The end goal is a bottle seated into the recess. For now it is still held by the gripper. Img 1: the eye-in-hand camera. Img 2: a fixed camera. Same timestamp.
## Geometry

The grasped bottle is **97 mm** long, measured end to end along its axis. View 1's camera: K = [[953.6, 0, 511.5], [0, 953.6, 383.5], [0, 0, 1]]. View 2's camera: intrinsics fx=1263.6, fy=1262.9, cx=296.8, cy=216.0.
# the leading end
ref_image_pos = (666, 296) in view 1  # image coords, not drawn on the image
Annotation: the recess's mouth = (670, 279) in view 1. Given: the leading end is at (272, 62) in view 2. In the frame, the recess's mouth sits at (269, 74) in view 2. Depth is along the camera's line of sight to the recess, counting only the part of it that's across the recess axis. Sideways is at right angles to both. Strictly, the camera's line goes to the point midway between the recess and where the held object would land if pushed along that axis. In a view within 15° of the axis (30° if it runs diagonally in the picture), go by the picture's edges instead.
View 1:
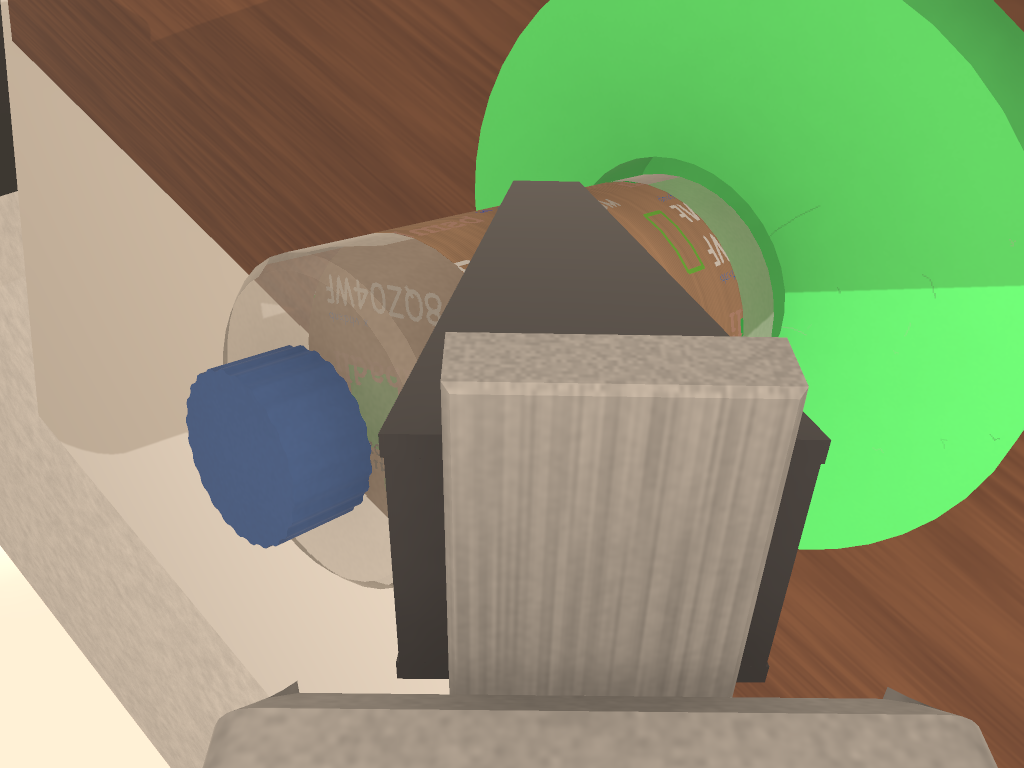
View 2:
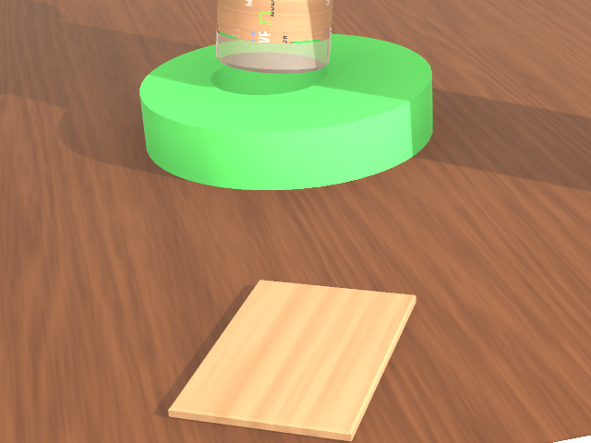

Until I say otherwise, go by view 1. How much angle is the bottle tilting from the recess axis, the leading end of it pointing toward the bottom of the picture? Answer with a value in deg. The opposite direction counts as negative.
8
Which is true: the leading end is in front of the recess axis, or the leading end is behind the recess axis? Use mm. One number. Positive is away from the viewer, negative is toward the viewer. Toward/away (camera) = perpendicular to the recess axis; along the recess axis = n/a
-2.2
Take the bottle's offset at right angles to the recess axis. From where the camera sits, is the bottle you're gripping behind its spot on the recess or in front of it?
In front
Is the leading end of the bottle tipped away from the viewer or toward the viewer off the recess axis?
away
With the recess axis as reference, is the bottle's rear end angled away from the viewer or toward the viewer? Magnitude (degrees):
toward, 5°
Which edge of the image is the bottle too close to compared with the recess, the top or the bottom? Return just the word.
bottom
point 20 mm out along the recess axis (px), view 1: (612, 317)
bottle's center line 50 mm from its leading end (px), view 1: (492, 362)
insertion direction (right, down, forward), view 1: [0.65, -0.43, 0.63]
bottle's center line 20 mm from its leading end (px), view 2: (274, 15)
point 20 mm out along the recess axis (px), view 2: (266, 29)
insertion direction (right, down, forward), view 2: [0.06, 0.90, 0.43]
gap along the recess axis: 6.3 mm
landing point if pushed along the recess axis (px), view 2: (273, 76)
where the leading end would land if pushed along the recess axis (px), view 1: (684, 284)
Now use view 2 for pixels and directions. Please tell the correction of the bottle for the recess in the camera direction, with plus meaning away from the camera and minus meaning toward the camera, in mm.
+2.8 mm
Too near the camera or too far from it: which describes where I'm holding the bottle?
Too near the camera.
